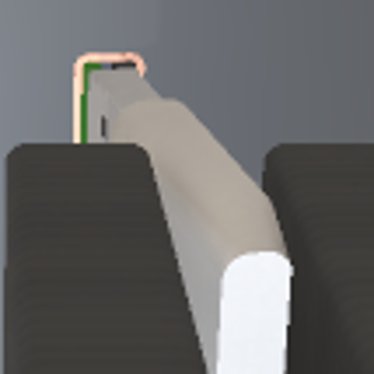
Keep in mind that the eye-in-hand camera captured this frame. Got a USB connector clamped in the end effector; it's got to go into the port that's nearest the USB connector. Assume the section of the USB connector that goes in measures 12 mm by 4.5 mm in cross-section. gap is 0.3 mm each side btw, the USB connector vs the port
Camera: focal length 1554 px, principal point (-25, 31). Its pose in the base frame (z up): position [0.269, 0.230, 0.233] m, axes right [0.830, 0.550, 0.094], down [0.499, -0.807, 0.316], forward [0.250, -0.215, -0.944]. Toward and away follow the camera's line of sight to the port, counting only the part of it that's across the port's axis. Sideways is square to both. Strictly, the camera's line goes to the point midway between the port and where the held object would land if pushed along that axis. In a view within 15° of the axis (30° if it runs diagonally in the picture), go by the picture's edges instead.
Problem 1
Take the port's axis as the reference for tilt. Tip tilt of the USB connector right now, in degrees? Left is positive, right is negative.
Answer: +5°
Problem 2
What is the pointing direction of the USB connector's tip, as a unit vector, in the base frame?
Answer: [-0.08, -0.05, -0.99]
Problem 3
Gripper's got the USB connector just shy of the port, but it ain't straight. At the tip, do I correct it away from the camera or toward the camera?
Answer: Away
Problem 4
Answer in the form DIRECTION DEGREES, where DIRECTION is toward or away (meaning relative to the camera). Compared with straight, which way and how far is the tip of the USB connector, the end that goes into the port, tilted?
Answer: toward 2
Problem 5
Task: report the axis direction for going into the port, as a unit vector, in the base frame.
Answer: [0.00, 0.00, -1.00]
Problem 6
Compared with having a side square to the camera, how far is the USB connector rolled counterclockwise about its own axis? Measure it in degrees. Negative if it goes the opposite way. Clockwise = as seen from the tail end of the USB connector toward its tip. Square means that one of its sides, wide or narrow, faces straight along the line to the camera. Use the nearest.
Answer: -35
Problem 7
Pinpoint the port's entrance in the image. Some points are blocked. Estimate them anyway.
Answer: (107, 124)
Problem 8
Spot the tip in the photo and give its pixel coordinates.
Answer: (110, 129)
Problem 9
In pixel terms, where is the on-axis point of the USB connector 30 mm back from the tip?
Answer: (221, 280)
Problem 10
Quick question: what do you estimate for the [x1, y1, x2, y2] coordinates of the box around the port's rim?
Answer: [79, 59, 137, 188]
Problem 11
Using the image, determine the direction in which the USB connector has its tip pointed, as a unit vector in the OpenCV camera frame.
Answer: [-0.19, -0.31, 0.93]
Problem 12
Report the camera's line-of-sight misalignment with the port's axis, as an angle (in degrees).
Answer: 24°
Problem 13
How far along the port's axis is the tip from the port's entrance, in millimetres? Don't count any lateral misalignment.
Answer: 1.3 mm
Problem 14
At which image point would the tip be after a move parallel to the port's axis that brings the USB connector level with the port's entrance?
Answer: (107, 124)
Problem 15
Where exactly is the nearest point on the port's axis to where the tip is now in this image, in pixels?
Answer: (110, 130)
